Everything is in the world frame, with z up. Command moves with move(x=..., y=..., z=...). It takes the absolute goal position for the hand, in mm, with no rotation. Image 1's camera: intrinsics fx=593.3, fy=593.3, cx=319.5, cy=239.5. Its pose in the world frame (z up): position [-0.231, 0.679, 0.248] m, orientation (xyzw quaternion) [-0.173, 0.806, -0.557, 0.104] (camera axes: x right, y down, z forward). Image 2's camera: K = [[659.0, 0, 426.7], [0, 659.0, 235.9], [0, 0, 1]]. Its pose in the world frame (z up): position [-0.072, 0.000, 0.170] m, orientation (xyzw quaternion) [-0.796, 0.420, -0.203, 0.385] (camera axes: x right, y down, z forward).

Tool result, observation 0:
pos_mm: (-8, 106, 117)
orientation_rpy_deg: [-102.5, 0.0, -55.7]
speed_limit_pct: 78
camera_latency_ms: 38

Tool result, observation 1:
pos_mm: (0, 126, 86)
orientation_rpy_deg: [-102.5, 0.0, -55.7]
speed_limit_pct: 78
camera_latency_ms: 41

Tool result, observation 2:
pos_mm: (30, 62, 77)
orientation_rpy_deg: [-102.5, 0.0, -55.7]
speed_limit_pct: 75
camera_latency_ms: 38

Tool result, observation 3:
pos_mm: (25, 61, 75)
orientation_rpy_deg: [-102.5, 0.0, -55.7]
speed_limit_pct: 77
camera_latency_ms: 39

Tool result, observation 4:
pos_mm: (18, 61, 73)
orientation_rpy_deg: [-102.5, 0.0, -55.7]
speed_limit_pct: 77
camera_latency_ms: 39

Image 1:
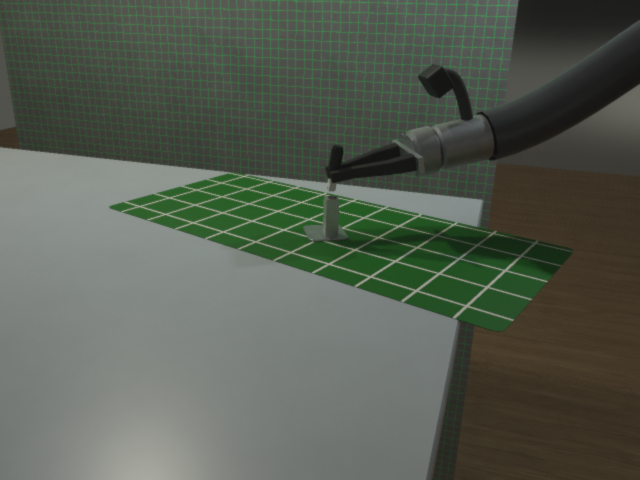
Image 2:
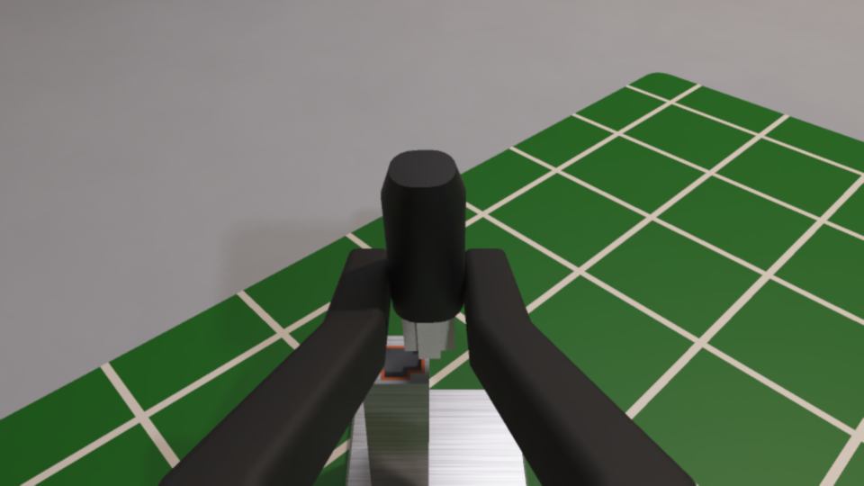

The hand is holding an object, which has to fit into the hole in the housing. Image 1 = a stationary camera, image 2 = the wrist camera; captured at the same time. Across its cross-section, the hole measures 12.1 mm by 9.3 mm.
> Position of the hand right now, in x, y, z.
(18, 61, 73)
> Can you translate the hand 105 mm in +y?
move(x=18, y=166, z=73)
